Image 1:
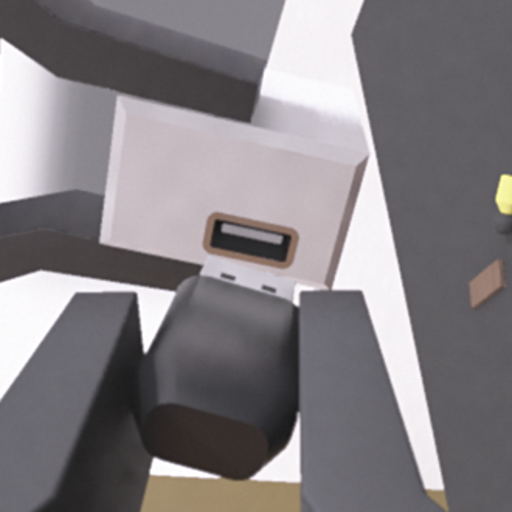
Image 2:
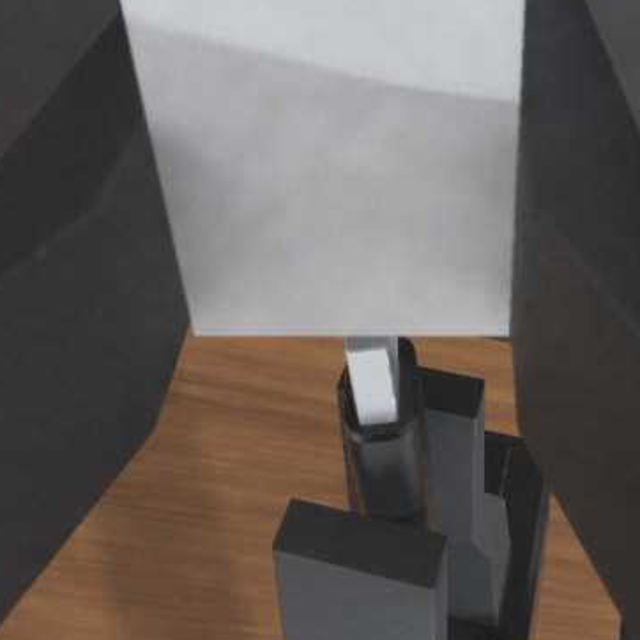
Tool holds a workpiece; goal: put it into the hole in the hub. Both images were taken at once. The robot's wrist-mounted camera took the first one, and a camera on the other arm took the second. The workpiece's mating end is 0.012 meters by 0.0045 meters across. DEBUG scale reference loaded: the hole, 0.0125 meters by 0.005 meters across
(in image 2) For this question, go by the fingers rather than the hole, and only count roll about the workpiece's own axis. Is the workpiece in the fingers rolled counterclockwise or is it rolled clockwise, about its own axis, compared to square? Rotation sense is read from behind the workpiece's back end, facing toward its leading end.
clockwise
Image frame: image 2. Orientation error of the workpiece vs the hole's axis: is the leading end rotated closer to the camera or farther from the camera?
farther
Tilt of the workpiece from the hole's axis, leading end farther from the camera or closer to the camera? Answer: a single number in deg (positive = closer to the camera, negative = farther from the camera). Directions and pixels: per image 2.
-4
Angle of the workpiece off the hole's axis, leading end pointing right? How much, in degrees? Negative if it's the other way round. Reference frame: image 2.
-4
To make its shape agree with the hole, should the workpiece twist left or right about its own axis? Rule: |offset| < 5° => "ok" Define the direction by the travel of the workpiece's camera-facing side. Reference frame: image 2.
ok
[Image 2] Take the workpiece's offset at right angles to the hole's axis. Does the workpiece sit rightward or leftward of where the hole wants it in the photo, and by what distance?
Rightward, 3.3 mm
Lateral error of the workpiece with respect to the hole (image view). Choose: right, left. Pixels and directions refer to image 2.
Right
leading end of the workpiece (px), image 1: x=248, y=283
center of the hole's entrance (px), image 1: x=250, y=240
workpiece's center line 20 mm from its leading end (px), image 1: x=230, y=346
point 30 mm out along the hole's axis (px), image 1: x=238, y=333
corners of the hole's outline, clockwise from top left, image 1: x=214, y=218, x=292, y=234, x=285, y=263, x=209, y=246
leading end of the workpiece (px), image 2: x=366, y=308
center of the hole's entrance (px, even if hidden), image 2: x=322, y=156
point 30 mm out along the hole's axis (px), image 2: x=341, y=354
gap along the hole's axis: 22.2 mm
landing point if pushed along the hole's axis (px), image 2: x=355, y=155
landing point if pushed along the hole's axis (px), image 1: x=255, y=221
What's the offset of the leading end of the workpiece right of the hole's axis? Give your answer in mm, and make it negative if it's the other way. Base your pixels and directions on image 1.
0.4
